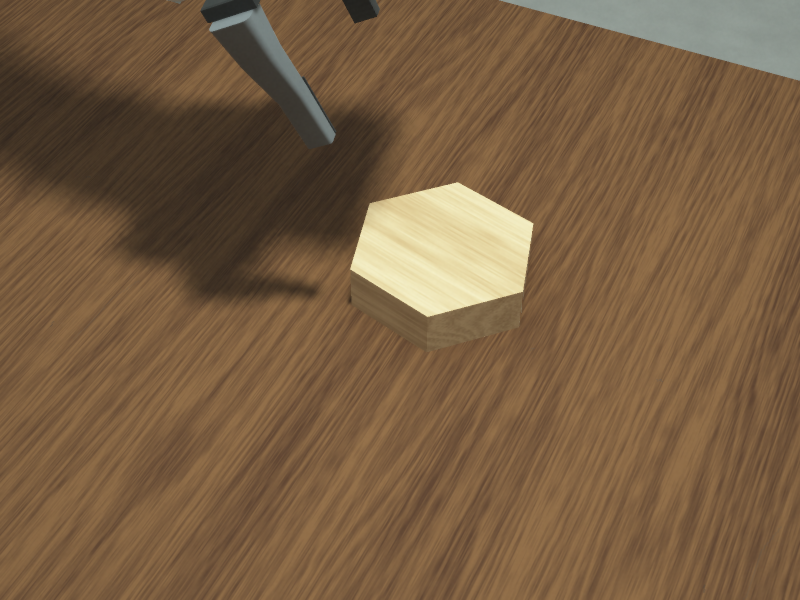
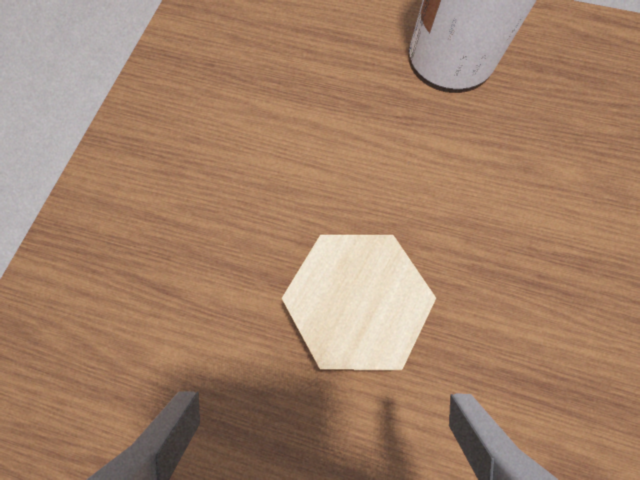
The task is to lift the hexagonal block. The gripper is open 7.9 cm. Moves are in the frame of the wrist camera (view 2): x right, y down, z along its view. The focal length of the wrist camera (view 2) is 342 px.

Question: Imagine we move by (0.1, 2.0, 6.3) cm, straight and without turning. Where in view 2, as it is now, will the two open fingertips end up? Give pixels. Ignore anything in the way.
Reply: (245, 386) and (403, 387)

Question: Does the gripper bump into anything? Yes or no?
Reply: No
